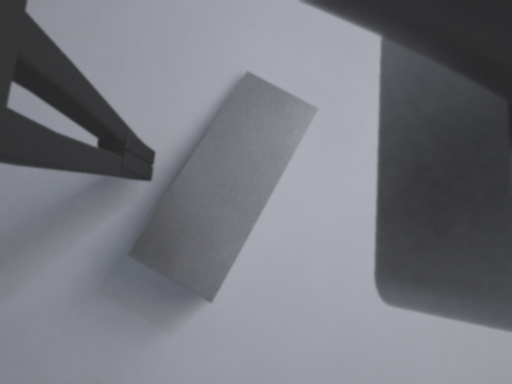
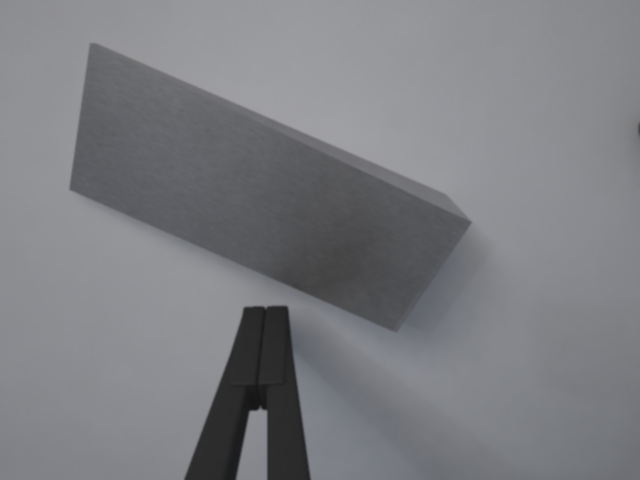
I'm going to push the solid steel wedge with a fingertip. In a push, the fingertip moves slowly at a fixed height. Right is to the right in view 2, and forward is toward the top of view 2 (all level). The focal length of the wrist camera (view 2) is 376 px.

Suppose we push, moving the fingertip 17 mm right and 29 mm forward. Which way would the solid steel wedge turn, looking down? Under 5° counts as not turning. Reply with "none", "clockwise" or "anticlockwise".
anticlockwise
